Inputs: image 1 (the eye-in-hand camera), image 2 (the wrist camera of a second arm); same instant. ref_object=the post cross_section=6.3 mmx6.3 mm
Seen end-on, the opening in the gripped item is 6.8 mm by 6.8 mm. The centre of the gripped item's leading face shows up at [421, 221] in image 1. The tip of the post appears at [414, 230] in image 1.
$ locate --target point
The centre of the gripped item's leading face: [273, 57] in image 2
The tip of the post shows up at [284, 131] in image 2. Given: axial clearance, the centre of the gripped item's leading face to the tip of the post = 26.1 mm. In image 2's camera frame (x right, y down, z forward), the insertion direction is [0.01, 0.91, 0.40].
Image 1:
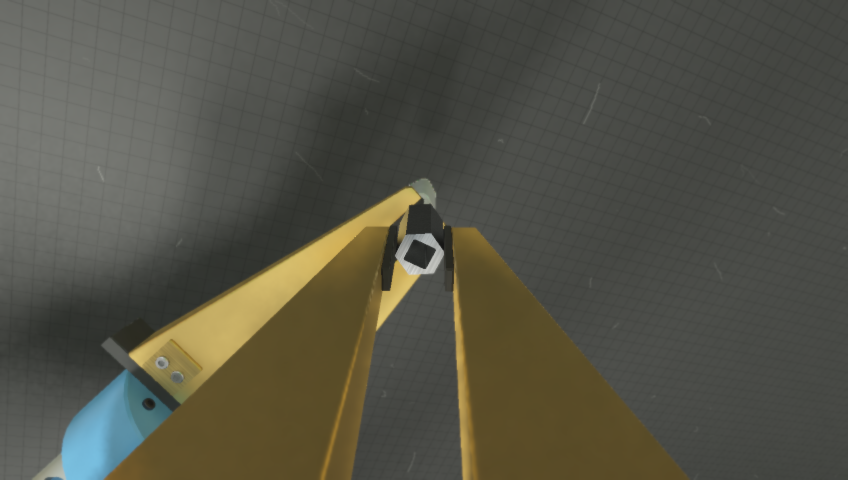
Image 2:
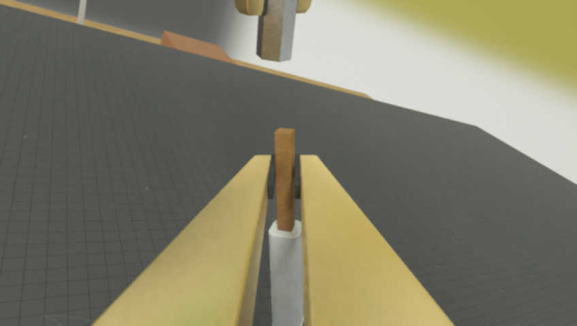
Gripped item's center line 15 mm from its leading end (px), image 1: [420, 239]
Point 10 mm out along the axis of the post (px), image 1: [413, 236]

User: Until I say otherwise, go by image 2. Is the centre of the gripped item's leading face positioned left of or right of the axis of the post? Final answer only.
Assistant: Left
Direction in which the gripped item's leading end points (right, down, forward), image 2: [-0.11, 0.87, 0.49]

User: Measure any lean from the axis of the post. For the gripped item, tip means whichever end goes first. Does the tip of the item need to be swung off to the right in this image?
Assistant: Yes.
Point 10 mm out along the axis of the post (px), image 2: [284, 105]

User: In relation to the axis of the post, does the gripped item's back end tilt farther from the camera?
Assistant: No

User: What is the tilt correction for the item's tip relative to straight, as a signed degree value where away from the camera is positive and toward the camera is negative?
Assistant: -6°
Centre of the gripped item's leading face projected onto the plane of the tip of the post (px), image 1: [423, 208]

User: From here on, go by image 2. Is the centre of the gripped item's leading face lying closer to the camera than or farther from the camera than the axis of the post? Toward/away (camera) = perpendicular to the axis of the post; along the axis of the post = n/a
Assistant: Farther
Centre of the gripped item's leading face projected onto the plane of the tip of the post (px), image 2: [275, 124]

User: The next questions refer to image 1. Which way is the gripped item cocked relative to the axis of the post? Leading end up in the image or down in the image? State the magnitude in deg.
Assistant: 9° up

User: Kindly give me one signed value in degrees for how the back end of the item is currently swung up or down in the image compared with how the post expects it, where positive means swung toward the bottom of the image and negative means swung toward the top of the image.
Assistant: +9°

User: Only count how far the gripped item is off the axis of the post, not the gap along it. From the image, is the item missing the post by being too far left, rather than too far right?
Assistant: No

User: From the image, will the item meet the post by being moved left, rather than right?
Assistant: Yes

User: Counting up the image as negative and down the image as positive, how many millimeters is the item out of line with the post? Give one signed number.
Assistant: -8.1 mm

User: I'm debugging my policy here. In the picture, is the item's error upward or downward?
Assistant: Upward
